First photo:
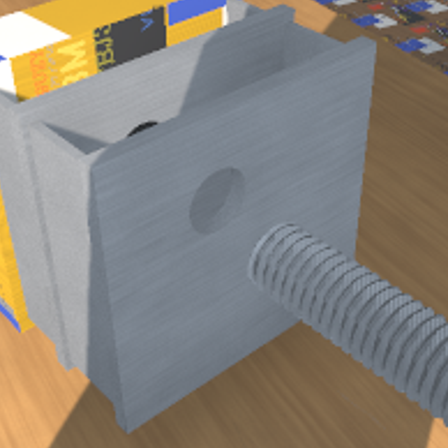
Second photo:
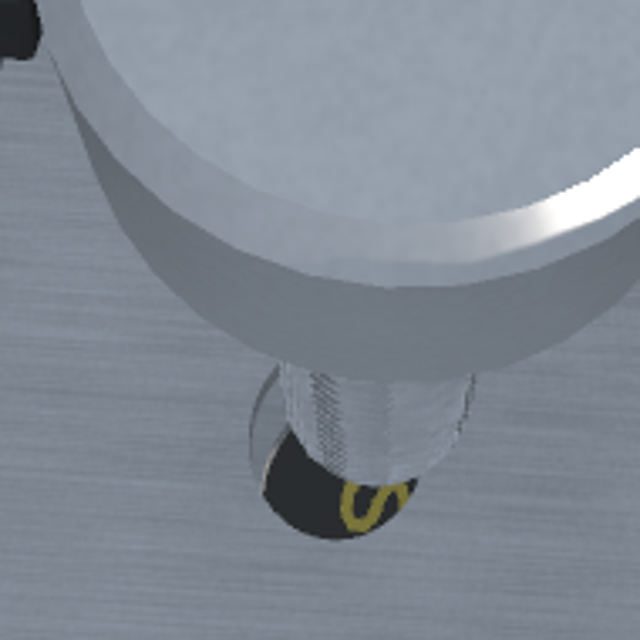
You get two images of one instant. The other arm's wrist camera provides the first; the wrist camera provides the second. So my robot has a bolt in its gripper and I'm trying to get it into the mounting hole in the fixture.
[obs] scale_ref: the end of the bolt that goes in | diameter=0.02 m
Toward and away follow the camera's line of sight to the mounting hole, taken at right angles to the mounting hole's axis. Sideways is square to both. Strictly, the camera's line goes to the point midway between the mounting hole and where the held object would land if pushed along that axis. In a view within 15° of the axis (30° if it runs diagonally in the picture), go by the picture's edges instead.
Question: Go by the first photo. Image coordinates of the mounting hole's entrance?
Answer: (218,201)
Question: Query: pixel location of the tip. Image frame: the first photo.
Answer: (274,253)
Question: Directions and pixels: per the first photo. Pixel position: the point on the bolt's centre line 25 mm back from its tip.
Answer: (346,302)
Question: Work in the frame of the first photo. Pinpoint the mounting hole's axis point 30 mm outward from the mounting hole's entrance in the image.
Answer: (293,251)
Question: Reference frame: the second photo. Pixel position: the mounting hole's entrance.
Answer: (339,433)
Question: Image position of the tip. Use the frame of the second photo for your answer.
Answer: (379,379)
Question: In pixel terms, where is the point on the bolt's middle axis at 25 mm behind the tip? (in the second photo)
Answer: (383,315)
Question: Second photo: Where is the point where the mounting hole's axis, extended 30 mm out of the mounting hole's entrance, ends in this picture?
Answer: (337,372)
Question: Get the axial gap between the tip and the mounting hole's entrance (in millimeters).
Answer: 27
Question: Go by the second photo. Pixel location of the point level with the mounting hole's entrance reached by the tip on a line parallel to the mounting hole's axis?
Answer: (375,433)
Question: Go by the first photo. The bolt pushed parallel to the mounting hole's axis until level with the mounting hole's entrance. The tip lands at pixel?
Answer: (206,208)
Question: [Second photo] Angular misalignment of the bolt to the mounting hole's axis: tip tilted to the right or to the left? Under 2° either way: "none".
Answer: none
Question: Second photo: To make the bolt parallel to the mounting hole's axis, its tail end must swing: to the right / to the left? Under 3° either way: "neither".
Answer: neither
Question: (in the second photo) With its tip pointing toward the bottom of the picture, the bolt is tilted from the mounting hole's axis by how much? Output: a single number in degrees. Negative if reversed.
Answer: 0
